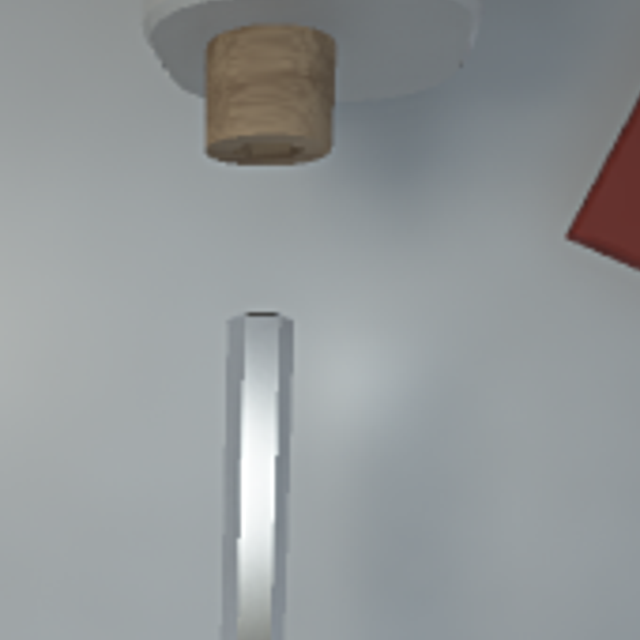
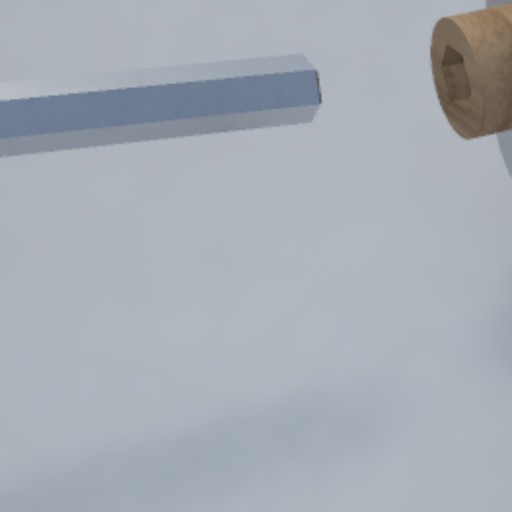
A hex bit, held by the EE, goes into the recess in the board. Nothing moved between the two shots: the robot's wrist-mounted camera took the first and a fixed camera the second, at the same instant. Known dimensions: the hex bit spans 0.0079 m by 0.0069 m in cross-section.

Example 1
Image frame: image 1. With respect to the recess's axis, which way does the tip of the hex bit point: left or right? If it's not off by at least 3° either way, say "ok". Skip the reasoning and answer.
ok

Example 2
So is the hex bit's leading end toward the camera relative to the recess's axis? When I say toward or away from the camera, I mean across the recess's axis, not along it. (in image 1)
Yes

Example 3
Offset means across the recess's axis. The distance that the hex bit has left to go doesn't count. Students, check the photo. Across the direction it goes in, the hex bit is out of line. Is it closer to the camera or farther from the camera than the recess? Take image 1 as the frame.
Closer

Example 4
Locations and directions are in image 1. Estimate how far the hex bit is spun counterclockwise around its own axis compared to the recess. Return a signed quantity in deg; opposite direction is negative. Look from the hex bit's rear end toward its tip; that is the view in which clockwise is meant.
-9

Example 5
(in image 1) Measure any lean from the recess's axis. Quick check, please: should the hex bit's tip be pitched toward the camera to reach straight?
Yes
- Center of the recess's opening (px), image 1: (267, 151)
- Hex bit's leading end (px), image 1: (261, 317)
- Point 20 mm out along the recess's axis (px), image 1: (262, 331)
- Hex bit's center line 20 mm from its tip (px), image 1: (256, 487)
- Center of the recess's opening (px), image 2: (456, 79)
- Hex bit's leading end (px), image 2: (310, 87)
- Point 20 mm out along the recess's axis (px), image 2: (301, 112)
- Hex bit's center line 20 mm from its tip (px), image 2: (145, 104)
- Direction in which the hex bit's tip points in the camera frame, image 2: [0.87, -0.19, 0.45]
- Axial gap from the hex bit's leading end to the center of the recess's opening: 19 mm
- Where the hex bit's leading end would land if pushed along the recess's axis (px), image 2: (455, 57)
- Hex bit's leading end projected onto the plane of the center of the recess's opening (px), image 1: (266, 145)

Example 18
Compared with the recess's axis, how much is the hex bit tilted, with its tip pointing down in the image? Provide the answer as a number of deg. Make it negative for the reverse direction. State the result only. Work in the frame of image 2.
6

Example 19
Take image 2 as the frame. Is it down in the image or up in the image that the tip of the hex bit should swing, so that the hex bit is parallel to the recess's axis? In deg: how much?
6° up

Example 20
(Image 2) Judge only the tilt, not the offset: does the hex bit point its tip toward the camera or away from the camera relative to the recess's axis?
Away

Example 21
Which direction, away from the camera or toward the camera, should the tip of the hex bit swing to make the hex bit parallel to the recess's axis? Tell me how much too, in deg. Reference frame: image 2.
3° toward
